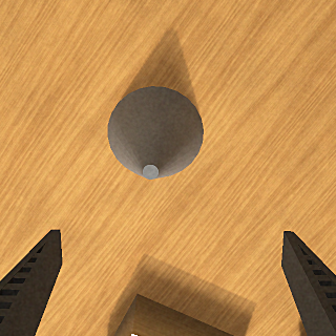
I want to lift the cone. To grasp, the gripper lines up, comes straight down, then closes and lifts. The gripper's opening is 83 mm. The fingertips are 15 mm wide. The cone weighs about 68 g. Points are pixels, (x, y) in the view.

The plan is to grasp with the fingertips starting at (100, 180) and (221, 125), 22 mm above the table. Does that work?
Yes
